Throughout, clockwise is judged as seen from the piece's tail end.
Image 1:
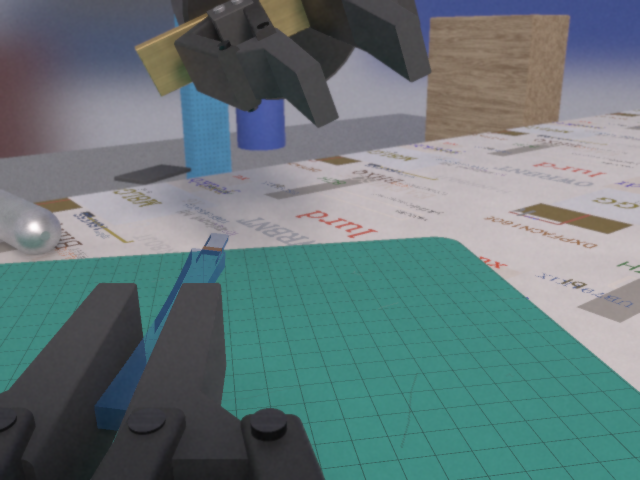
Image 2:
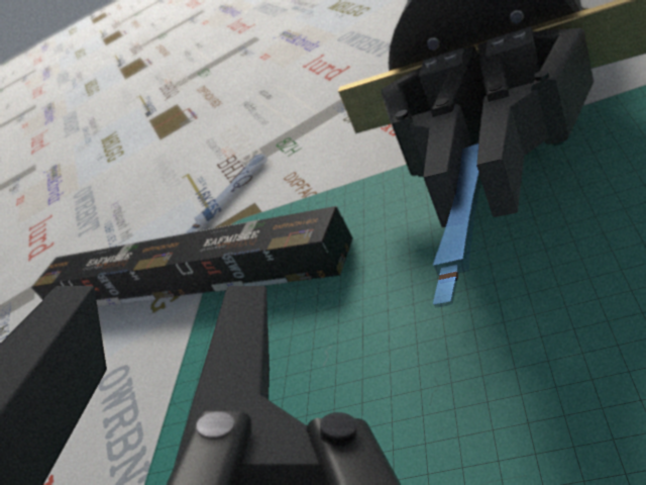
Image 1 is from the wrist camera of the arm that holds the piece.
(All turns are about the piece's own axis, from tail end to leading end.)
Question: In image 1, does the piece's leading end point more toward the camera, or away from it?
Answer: Away
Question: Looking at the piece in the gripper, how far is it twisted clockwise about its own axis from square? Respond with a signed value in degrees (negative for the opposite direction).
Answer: 6
